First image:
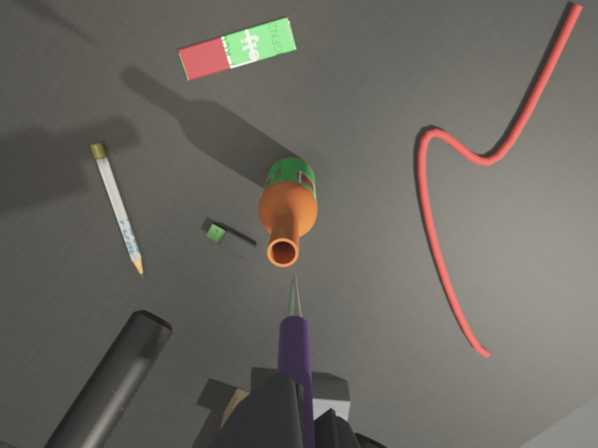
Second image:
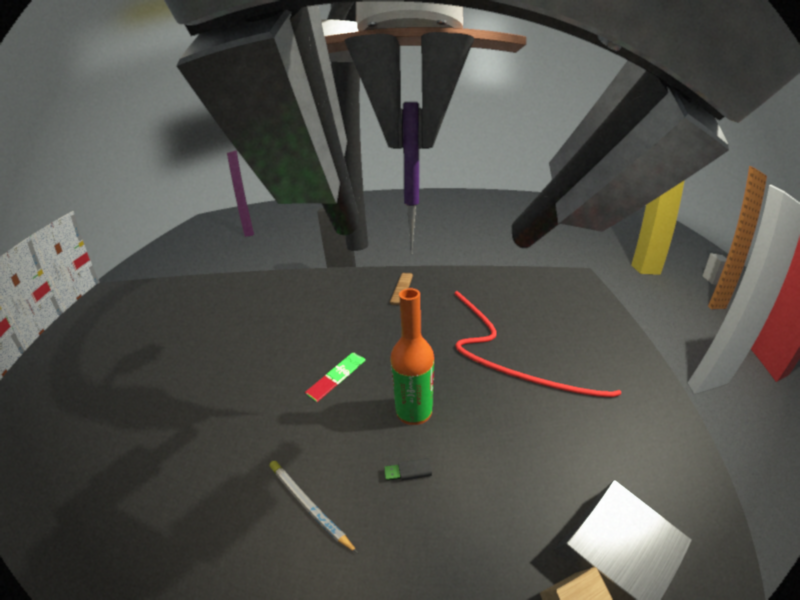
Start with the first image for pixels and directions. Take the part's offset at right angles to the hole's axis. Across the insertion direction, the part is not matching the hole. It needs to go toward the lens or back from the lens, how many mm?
Back from the lens, 3.7 mm.
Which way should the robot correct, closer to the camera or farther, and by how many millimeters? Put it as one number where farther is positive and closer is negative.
+3.7 mm
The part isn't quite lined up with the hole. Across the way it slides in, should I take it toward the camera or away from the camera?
away
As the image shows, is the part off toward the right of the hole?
Yes
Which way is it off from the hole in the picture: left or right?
Right
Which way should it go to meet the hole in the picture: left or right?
Left
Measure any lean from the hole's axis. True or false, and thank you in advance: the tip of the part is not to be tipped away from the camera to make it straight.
False
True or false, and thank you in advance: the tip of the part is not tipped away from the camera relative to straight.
True
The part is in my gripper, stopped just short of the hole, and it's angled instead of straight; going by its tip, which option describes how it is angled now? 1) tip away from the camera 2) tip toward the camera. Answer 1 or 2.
2
